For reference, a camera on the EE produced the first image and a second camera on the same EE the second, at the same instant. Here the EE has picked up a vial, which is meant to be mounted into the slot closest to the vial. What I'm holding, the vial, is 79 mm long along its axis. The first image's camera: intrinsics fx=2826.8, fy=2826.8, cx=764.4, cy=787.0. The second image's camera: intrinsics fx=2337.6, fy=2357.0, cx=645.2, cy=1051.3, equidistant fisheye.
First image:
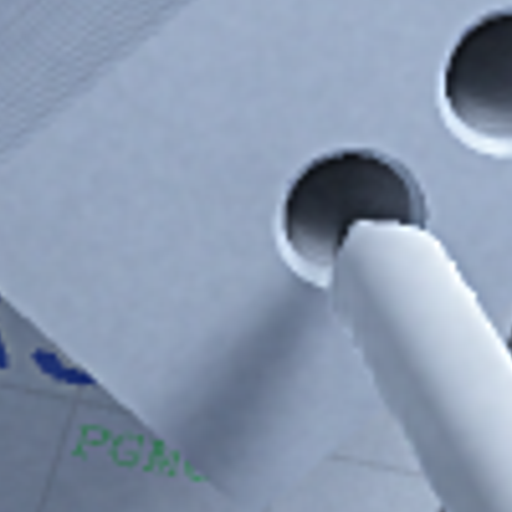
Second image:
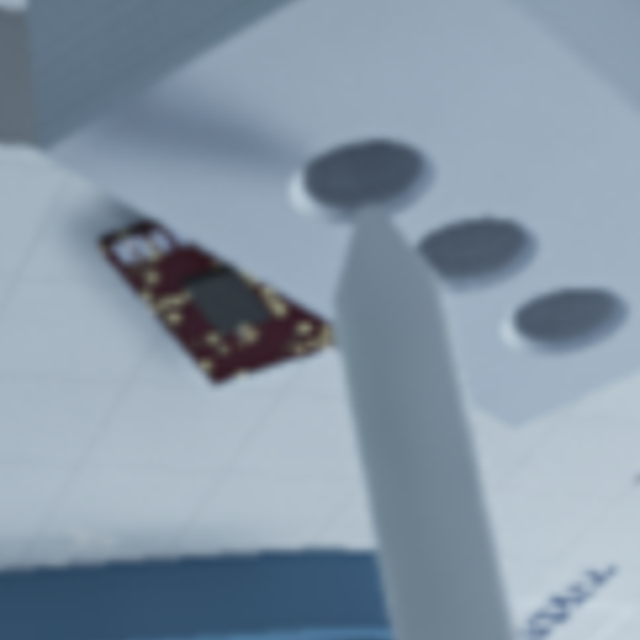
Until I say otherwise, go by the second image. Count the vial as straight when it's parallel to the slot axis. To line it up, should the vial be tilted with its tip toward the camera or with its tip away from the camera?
Tilt it 2° with its tip away from the camera.

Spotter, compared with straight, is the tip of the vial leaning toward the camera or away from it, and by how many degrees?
Toward the camera, 2°
